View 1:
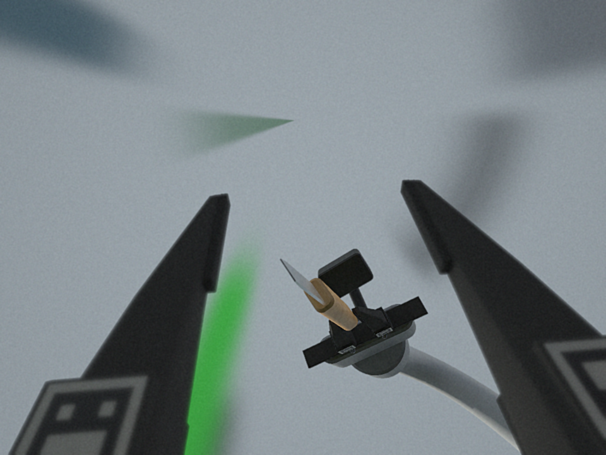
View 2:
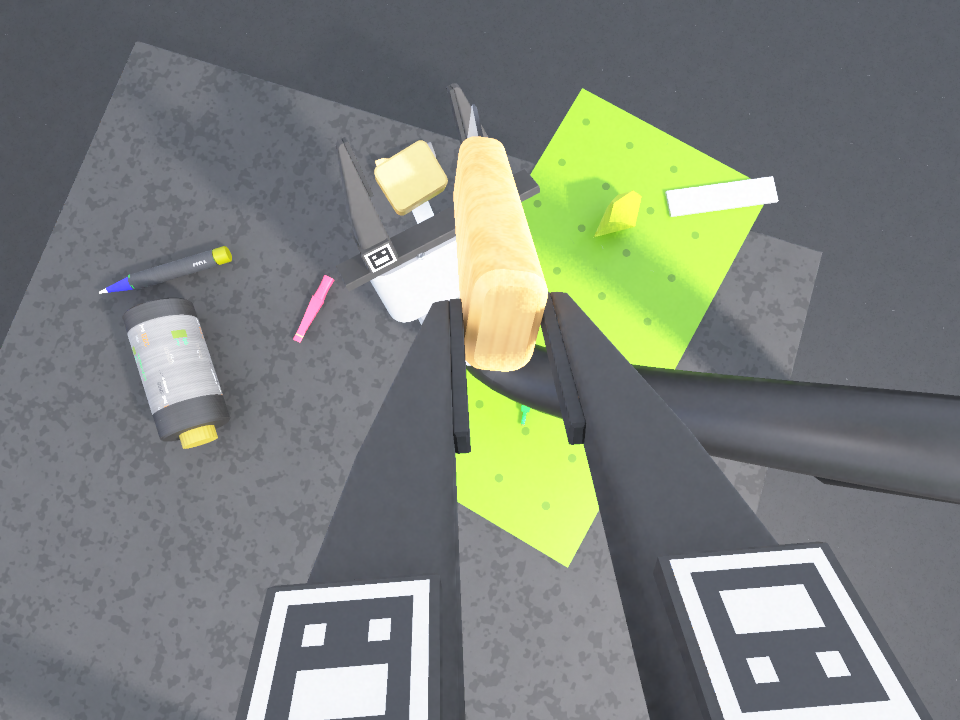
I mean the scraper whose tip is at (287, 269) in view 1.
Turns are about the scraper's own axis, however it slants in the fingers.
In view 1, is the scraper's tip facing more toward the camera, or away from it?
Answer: toward

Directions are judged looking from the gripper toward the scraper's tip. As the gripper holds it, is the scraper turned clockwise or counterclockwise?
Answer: clockwise

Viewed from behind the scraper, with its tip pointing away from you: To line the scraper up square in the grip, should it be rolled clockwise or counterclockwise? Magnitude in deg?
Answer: 12 deg counterclockwise
